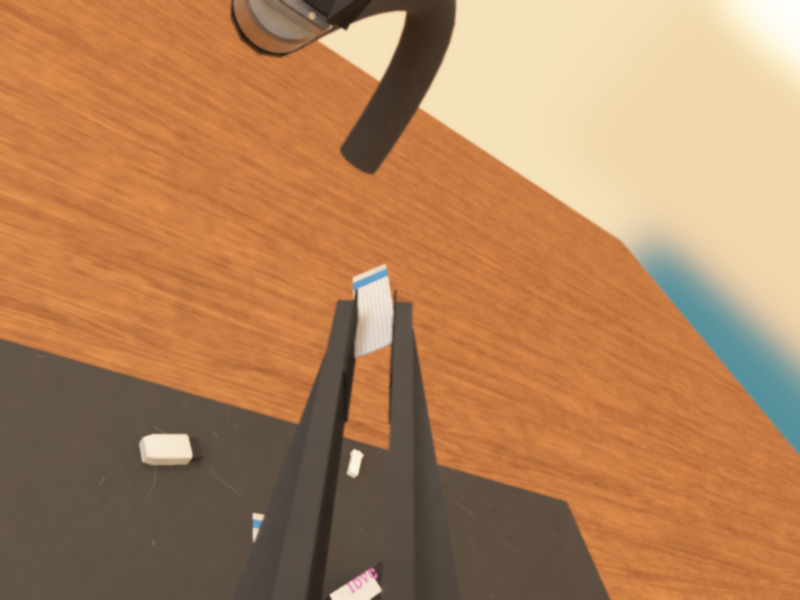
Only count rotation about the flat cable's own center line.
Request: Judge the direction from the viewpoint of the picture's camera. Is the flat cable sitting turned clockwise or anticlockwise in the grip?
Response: Anticlockwise
